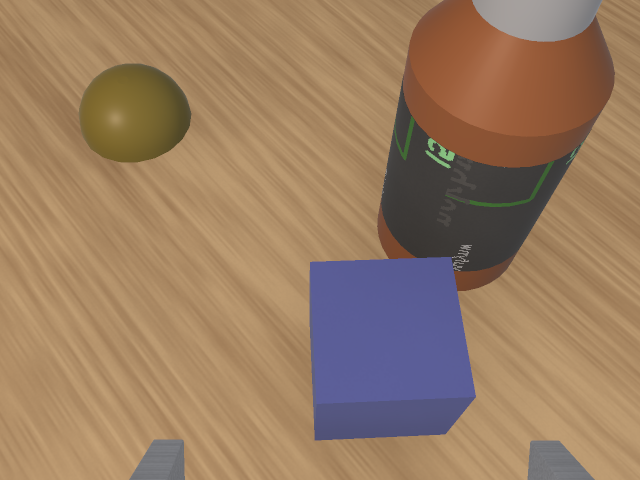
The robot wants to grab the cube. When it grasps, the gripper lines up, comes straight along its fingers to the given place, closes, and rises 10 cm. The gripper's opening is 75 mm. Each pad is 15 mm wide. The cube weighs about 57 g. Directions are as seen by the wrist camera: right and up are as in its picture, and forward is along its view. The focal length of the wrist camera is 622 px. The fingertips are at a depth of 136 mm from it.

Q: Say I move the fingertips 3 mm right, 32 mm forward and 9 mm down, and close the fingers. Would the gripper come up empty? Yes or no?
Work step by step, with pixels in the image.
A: Open fingertips: [221, 459] and [499, 460]
Their height above the table: 19 mm
Way in: clear.
Between the pads: nothing. They close 4 mm to the side of it.
Answer: Yes
